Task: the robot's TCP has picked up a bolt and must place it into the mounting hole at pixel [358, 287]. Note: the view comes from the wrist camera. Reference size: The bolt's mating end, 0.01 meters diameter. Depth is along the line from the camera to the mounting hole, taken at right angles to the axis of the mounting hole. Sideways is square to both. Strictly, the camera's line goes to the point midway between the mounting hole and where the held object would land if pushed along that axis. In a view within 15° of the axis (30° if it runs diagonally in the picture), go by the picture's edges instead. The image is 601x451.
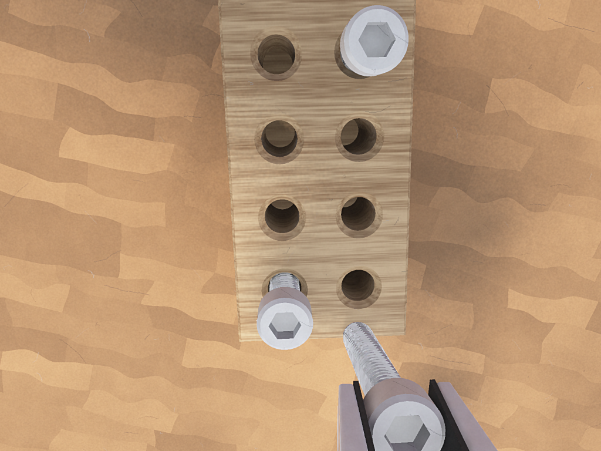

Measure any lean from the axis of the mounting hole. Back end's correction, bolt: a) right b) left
b
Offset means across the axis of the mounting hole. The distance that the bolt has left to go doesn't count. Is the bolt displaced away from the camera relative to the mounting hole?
Yes
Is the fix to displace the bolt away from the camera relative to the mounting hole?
No
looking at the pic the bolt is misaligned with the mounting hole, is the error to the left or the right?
to the left
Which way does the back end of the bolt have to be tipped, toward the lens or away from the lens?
Away from the lens
